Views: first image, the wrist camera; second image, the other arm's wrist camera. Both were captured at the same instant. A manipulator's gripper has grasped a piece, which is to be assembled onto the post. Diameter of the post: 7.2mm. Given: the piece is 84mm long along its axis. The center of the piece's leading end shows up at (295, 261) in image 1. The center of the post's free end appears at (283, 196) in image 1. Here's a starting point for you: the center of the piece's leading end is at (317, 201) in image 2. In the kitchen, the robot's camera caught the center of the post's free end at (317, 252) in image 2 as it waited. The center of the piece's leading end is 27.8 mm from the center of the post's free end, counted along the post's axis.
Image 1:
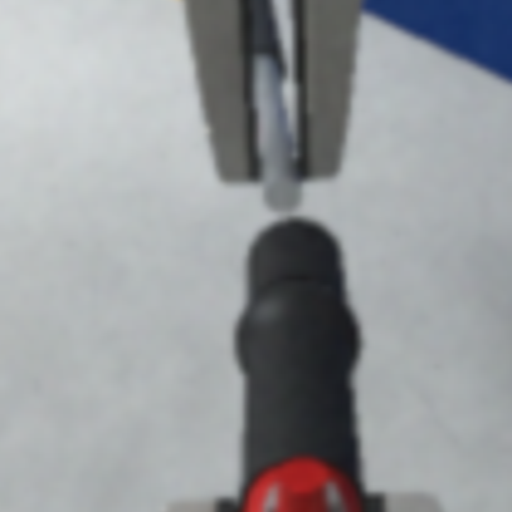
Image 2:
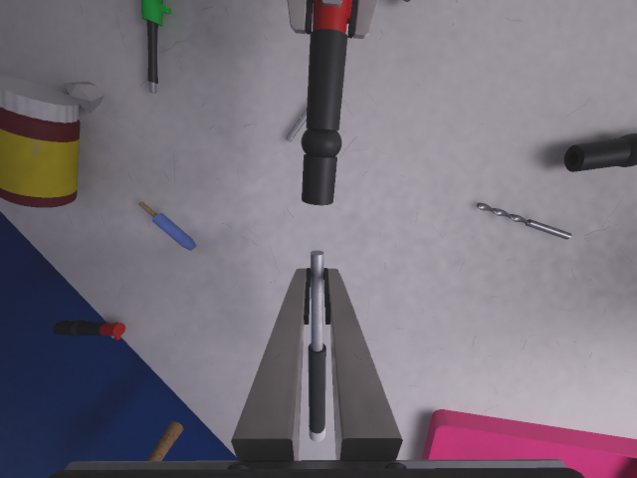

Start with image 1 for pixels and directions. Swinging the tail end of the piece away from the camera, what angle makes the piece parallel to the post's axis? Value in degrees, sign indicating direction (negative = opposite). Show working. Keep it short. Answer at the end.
If it were straight, the piece would be seen about 30° from end-on
It's seen about 25° from end-on
Its tail end leans 30 - 25 = 5° closer to the camera, so its leading end points farther from the camera
Answer: 5

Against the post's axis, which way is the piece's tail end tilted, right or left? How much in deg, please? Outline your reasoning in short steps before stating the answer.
Leading end at (295, 261)
50 mm back along its center line: (300, 436)
If it were straight, that would be at (328, 458)
The difference has a component of 23.8 px left
At about 8.04 px/mm, that's 23.8 / 8.04 = 3.0 mm
Its tail end leans asin(3.0 / 50) = 3° that way, so its leading end points right
Answer: Left, 3 deg
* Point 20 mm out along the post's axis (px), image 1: (292, 251)
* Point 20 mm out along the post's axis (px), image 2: (317, 215)
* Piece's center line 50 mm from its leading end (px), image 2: (325, 81)
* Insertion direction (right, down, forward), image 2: [0.00, 0.95, 0.32]
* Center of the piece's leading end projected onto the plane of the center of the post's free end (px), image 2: (317, 254)
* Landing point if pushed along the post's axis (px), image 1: (282, 184)
